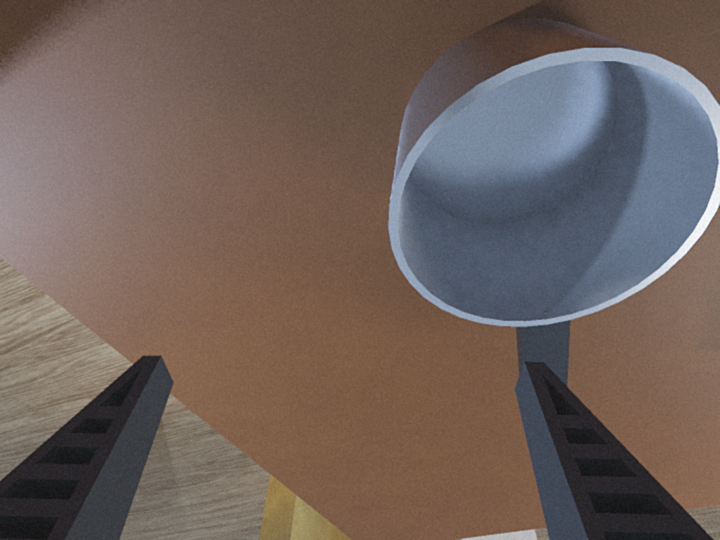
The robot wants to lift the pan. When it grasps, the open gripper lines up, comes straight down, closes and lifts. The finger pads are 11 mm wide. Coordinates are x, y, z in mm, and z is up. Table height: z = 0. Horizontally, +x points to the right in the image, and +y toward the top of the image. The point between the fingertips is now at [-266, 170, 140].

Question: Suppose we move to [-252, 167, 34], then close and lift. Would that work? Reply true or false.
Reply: true

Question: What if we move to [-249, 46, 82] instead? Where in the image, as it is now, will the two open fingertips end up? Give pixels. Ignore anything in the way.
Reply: [301, 422] and [472, 425]

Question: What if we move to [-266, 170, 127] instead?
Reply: [183, 332] and [508, 337]

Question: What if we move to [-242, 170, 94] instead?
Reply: [287, 259] and [561, 262]

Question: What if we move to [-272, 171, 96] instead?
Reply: [196, 258] and [472, 261]

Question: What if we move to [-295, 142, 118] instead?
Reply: [131, 363] and [399, 368]

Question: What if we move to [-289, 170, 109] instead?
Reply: [129, 287] and [421, 291]

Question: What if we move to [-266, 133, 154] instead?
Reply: [186, 485] and [501, 493]

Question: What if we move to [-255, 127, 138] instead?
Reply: [240, 445] and [523, 451]
